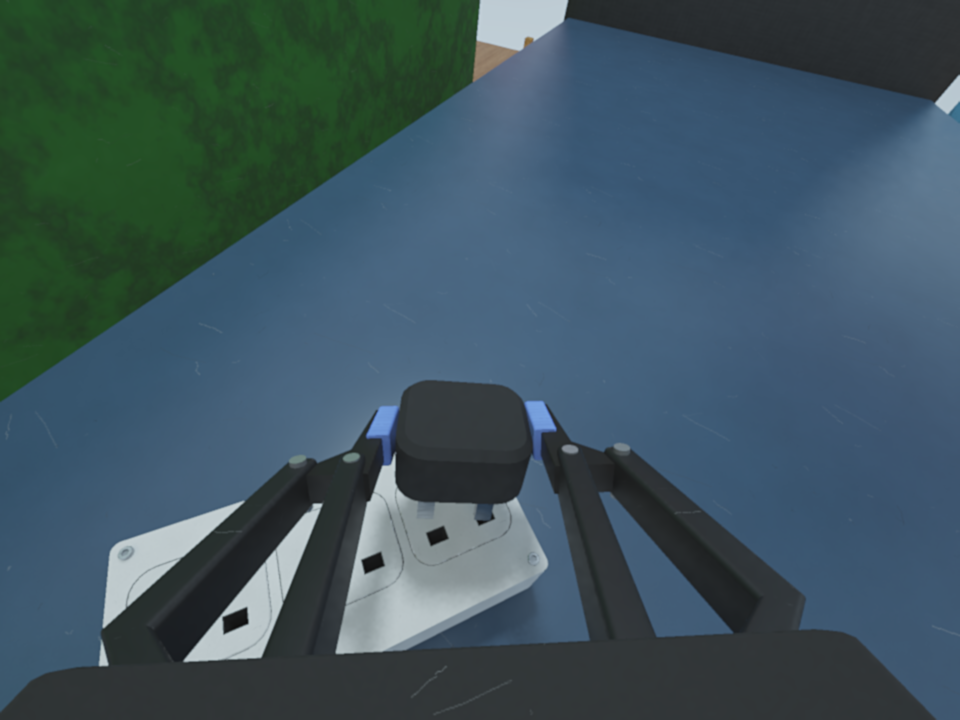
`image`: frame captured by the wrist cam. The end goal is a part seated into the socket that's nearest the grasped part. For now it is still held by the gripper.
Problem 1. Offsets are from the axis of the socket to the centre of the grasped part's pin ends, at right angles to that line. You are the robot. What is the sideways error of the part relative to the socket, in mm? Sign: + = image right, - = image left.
-0.7 mm
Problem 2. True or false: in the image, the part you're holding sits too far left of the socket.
True
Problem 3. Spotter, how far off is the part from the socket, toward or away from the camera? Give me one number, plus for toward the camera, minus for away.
+2.7 mm
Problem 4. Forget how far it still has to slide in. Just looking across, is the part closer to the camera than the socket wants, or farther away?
closer
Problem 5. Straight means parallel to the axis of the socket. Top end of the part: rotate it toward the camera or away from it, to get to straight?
Toward
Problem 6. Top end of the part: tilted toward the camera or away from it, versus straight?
Away
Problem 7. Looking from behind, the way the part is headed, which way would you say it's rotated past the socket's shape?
Clockwise.
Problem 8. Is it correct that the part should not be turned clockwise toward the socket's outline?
Yes
